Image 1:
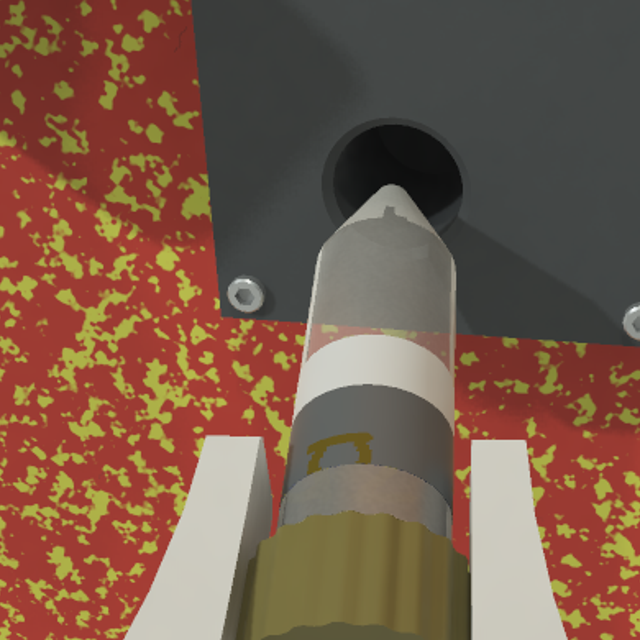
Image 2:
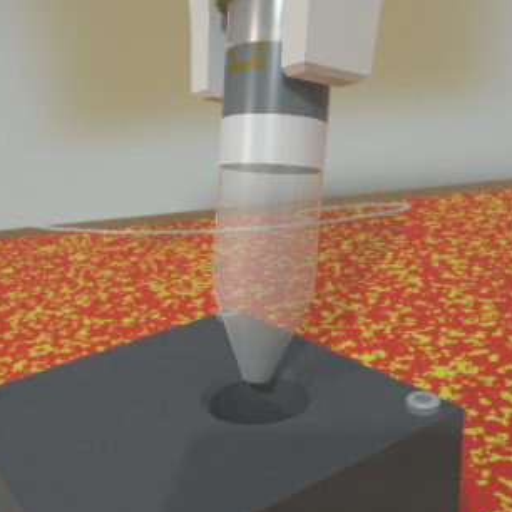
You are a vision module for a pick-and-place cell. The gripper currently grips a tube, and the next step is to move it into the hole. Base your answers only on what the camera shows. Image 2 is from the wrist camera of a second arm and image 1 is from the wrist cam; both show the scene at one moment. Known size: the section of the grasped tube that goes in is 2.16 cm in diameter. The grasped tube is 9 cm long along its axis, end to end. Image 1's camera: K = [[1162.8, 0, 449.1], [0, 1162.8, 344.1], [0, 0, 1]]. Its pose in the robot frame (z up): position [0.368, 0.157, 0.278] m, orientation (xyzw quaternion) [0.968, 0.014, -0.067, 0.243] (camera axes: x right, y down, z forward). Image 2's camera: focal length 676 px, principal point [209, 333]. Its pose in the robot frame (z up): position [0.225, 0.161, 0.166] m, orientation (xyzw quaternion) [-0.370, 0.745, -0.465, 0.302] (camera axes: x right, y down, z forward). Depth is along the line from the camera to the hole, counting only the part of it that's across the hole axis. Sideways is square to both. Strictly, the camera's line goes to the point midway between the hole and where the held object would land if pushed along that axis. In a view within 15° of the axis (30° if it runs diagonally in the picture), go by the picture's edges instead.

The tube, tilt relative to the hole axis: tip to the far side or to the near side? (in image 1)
near side
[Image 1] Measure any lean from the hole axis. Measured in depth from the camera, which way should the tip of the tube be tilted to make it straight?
Away from the camera
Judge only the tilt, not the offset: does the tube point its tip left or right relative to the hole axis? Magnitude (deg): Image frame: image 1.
left, 13°
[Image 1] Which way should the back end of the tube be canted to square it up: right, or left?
It should be canted left.
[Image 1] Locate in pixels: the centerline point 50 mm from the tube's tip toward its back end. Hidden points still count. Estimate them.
[374, 419]
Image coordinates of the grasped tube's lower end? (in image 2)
[256, 380]
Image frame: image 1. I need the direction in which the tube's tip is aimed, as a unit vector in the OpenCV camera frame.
[0.01, -0.69, 0.72]
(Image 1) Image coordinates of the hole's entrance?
[395, 191]
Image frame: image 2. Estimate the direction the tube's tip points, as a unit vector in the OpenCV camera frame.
[-0.06, 0.99, 0.15]
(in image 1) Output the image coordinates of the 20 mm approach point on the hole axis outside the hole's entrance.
[372, 237]
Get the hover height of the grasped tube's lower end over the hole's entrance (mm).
4 mm
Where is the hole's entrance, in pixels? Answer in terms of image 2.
[258, 394]
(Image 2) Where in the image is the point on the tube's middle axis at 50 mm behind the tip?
[272, 142]
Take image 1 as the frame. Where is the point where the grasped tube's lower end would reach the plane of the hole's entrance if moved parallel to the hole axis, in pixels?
[396, 190]
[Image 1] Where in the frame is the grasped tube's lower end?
[392, 197]
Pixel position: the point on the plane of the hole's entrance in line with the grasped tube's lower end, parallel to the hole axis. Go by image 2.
[257, 394]
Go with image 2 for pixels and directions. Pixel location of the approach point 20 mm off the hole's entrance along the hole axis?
[251, 309]
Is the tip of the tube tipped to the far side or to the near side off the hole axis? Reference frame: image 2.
near side
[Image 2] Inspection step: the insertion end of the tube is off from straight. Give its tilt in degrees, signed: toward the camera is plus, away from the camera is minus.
15°
